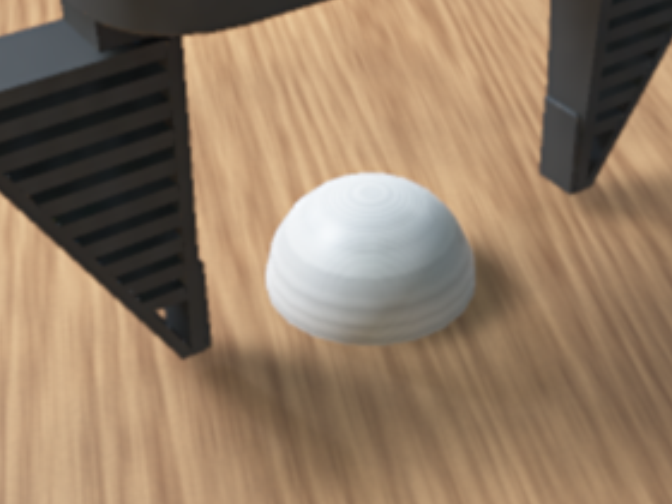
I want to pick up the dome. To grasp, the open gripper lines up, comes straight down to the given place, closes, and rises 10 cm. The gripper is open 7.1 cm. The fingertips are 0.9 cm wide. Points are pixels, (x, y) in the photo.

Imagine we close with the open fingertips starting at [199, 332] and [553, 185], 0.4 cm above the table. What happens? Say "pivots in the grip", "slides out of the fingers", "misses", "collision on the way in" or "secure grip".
secure grip
